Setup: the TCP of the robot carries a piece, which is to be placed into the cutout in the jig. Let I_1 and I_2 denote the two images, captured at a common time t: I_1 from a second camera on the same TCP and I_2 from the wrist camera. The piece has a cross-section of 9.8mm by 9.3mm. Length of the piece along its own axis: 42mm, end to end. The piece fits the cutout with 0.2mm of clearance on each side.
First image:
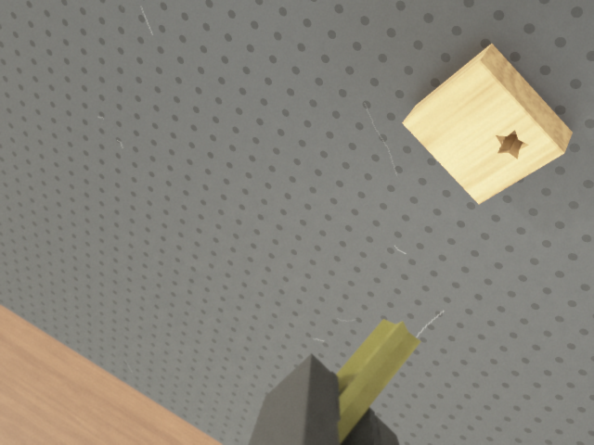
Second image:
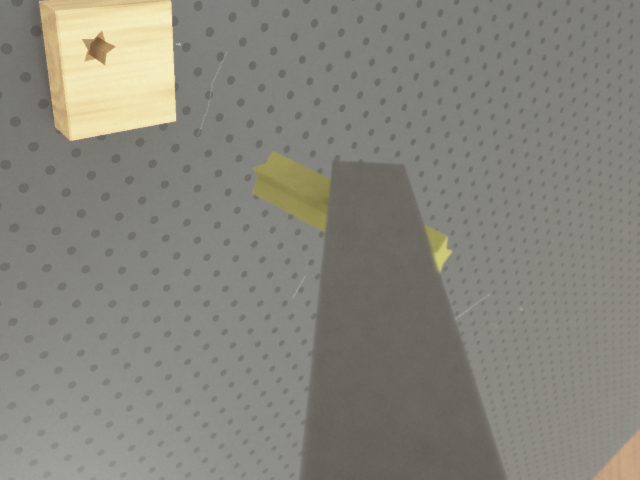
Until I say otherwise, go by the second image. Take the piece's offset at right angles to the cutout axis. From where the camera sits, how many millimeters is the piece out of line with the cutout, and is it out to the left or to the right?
1.0 mm, to the left
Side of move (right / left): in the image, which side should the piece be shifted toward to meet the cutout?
Right
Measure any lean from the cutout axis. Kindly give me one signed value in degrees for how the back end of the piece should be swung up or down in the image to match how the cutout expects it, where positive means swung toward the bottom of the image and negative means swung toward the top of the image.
-5°
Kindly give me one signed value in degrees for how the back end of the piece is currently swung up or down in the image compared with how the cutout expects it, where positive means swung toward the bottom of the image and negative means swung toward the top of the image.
+5°
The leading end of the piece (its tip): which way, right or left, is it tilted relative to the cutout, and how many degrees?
Left, 14°
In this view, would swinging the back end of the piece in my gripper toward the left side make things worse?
No
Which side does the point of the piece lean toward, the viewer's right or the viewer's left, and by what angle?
The viewer's left, 14°
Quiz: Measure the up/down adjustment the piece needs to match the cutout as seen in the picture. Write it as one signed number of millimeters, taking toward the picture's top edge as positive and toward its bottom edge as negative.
+3.0 mm
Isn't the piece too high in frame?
No
